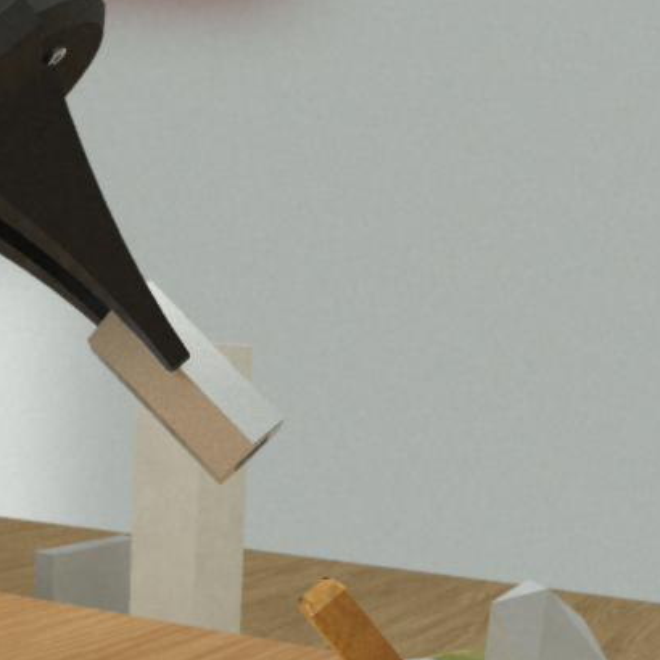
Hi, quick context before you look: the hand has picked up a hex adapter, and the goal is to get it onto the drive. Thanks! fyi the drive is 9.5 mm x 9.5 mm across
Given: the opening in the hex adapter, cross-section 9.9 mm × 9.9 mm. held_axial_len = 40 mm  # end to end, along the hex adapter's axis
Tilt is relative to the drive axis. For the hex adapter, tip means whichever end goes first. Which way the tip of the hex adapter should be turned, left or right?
It should be turned to the left.

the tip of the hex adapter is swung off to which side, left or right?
right

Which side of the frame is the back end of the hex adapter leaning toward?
Left

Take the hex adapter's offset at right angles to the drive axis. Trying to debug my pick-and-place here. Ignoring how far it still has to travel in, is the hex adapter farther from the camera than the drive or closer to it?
Farther

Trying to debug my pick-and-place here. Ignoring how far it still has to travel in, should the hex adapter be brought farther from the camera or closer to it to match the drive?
Closer

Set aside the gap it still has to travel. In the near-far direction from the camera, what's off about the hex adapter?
It's too far from the camera.

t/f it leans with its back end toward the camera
false

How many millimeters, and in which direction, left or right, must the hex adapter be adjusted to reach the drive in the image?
7.4 mm, left
